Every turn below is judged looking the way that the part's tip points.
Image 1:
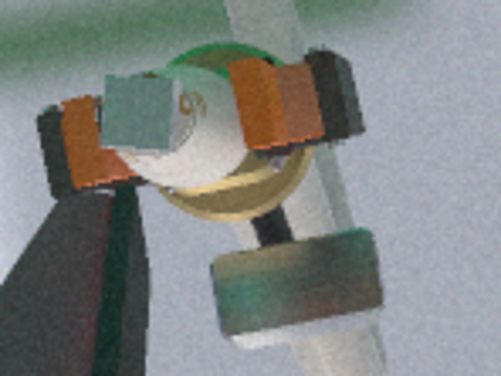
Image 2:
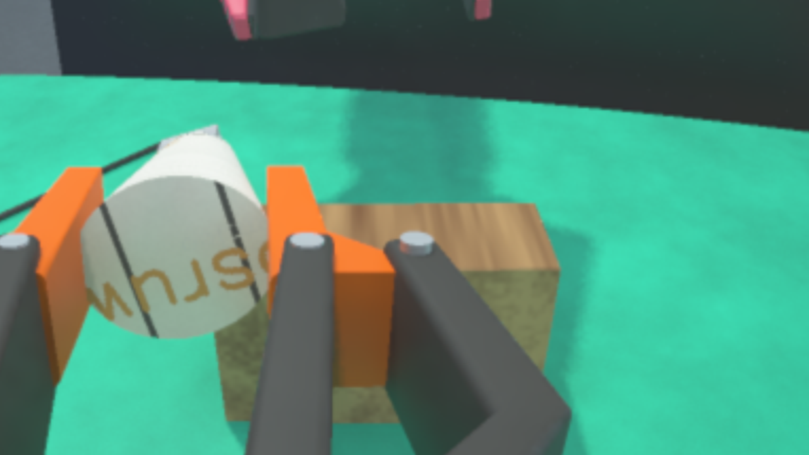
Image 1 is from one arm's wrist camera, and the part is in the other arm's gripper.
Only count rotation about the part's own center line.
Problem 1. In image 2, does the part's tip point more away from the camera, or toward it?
Away

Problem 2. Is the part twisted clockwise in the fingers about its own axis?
No
